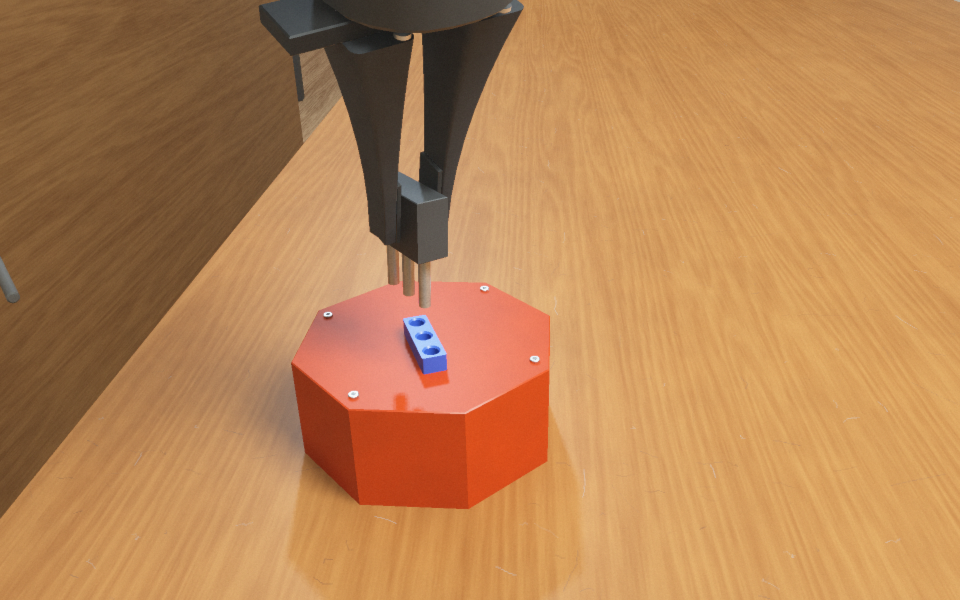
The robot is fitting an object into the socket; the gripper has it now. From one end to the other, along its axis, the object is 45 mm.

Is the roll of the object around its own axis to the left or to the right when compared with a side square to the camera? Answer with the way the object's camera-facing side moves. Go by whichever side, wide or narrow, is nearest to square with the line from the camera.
Right
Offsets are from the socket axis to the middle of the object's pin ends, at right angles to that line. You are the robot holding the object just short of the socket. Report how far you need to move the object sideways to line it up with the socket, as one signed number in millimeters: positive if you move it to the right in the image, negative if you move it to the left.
+4.9 mm
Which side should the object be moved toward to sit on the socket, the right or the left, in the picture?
right
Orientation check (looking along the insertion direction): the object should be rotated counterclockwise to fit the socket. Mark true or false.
False
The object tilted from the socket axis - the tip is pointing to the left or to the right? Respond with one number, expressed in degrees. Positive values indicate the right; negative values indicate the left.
-2.1
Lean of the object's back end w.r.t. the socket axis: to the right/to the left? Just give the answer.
Right
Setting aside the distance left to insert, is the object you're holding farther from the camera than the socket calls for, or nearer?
Nearer
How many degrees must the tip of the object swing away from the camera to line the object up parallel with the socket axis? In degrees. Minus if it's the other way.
0.8
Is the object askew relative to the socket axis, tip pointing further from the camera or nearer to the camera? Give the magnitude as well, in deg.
Nearer, 0.8°
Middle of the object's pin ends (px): (409, 293)
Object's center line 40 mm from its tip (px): (406, 198)
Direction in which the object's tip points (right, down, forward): [-0.01, 0.89, 0.46]
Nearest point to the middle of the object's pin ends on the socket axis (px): (421, 289)
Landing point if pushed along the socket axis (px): (412, 340)
